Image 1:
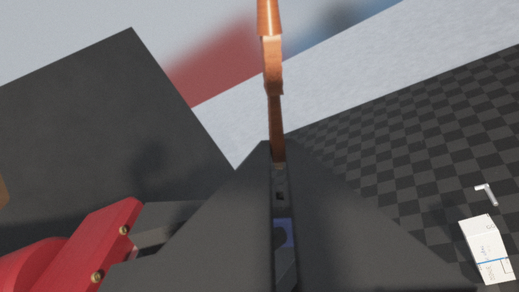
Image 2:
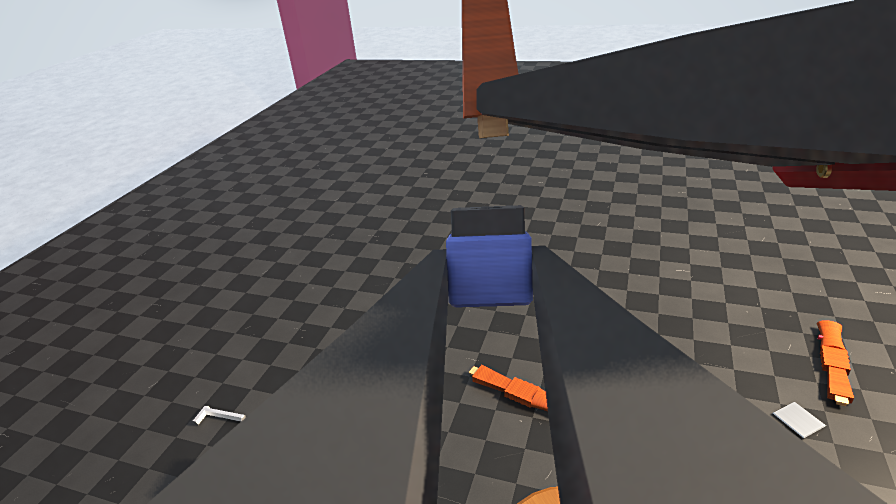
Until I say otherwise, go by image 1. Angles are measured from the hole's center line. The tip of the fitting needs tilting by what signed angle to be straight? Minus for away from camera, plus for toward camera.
-3°
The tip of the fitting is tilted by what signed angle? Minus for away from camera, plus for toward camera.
+3°
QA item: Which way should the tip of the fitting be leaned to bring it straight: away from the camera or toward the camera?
The tip should be leaned 3° away from the camera.
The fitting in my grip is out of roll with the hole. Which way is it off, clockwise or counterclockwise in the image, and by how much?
Counterclockwise, by 6°.
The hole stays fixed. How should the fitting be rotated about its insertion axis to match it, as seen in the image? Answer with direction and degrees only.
clockwise 6 degrees
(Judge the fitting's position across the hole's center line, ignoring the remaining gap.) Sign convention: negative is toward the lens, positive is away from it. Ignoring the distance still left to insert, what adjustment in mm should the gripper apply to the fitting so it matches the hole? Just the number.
2.5
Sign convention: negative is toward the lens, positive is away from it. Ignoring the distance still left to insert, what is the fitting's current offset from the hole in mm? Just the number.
-2.5
